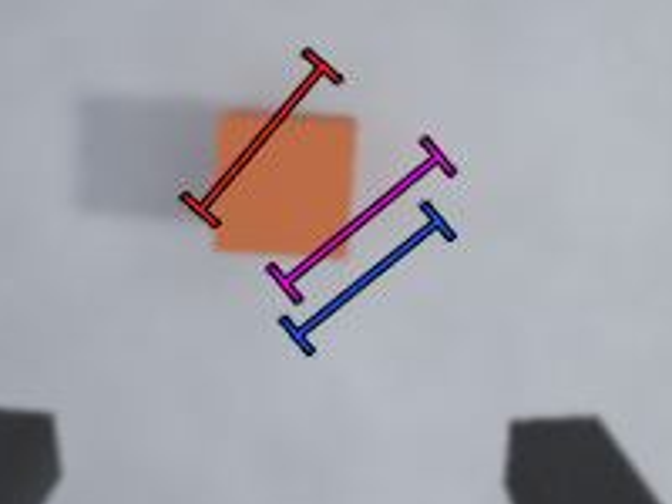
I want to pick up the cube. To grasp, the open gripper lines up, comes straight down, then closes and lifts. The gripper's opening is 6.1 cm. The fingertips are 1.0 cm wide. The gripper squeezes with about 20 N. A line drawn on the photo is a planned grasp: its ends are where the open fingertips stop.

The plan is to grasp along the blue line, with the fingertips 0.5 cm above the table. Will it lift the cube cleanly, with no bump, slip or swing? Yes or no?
No
